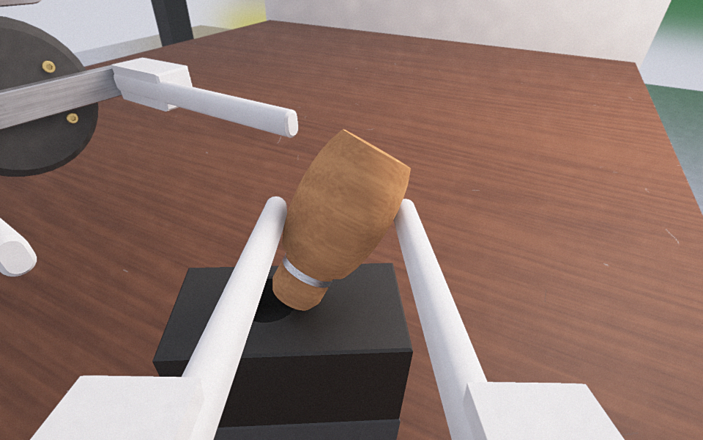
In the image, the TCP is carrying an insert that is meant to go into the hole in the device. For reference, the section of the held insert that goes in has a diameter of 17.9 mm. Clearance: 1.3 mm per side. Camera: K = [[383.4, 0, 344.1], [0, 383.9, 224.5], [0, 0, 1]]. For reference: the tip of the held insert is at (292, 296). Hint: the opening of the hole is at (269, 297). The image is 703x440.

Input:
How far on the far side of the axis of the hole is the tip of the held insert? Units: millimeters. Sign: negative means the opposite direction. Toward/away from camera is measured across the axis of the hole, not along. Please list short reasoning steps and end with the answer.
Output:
Leading end at (292, 296), hole at (269, 297)
Gap along the axis ≈ 4.3 mm
Pushed straight in, it lands at (293, 304)
Its miss has a component of 10.6 px toward the camera
Scale that way ≈ 2.16 px/mm
Offset = 10.6 / 2.16 = 4.9 mm
=> -4.9

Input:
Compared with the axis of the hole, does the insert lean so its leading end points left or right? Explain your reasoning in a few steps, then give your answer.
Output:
Leading end at (292, 296)
50 mm back along its center line: (366, 166)
If it were straight, that would be at (280, 163)
The difference has a component of 92.5 px right
At about 3.48 px/mm, that's 92.5 / 3.48 = 26.6 mm
Its top leans asin(26.6 / 50) = 32° that way, so its leading end points left
=> Left

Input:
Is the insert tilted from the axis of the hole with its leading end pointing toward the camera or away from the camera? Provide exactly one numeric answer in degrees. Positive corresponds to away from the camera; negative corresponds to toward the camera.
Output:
-14

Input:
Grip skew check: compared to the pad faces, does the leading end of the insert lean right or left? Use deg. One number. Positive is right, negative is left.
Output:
-28

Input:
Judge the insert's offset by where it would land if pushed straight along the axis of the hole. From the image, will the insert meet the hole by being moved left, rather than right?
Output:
Yes

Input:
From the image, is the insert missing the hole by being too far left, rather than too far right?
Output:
No
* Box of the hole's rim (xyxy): [239, 277, 298, 321]
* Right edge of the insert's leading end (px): (311, 303)
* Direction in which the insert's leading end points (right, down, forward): [-0.49, 0.84, 0.24]
